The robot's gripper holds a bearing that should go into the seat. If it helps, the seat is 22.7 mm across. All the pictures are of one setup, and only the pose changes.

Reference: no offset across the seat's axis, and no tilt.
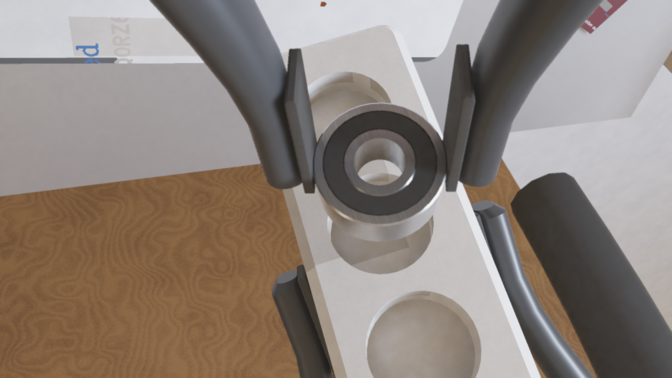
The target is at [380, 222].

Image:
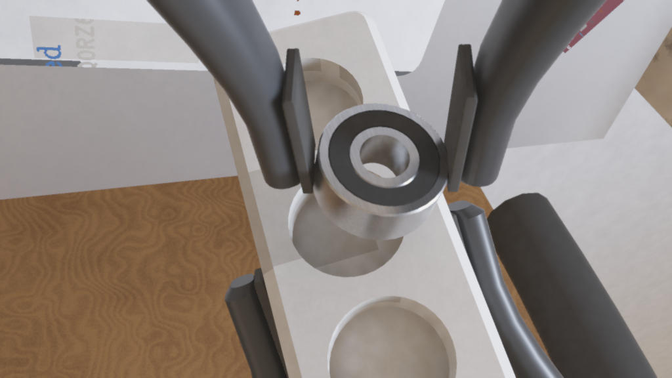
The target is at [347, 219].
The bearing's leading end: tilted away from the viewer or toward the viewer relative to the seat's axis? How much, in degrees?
Toward, 7 degrees
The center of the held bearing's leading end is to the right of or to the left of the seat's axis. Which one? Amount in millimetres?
Right, 4.9 mm
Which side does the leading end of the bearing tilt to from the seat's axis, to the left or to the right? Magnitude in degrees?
Left, 9 degrees
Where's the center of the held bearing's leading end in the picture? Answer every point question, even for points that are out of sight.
[374, 183]
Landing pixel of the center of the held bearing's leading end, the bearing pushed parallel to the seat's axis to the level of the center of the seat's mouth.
[372, 206]
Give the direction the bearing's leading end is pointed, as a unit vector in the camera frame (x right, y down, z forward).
[-0.14, 0.50, 0.85]

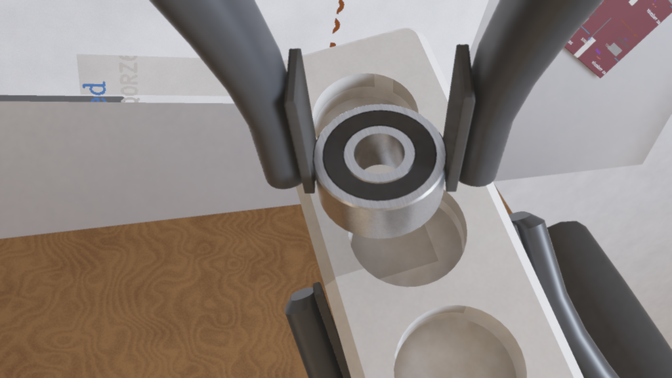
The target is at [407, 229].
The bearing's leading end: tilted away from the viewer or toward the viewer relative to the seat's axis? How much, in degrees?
Toward, 8 degrees
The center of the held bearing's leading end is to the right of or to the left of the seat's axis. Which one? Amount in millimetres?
Left, 5.3 mm
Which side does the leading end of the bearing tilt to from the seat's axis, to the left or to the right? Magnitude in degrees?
Right, 1 degree
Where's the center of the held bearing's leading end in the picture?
[380, 183]
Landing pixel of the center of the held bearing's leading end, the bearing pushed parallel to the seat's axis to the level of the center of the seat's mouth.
[380, 213]
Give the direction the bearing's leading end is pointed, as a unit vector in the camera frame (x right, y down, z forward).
[0.06, 0.57, 0.82]

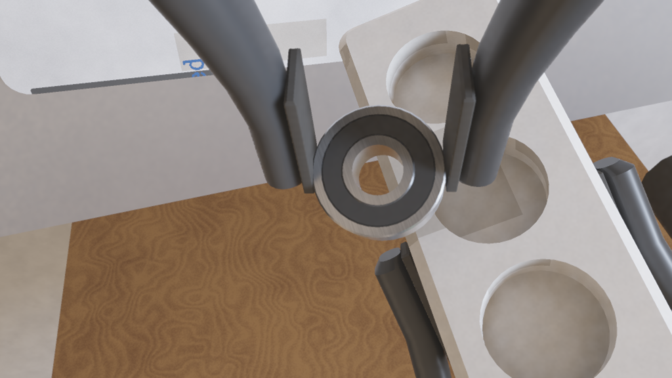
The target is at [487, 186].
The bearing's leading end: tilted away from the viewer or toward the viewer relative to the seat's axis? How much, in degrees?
Away, 14 degrees
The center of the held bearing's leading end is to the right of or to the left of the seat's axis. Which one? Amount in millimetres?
Left, 17.9 mm
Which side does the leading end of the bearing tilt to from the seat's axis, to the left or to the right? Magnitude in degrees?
Left, 3 degrees
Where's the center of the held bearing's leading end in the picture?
[382, 178]
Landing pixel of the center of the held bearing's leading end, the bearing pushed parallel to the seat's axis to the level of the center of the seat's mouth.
[395, 203]
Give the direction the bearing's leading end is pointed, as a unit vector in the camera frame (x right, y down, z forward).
[0.15, 0.14, 0.98]
